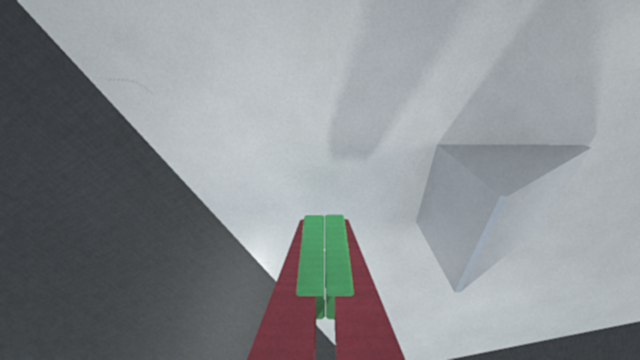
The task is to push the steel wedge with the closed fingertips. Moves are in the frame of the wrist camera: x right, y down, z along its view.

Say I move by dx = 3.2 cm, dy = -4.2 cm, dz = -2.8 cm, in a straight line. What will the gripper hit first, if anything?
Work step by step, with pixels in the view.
Path of the gripper's tip: (324, 225) to (440, 95)
Height above the table: 1.7 cm to 2.0 cm
Nothing is in the way.
Answer: Nothing
